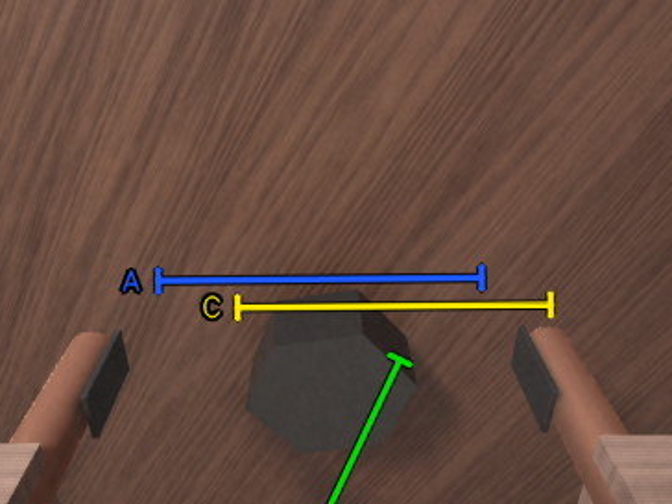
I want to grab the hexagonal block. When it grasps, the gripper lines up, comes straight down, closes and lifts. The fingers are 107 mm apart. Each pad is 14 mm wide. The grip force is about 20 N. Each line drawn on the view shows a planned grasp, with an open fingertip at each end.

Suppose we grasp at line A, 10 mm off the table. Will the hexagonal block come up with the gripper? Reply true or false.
false
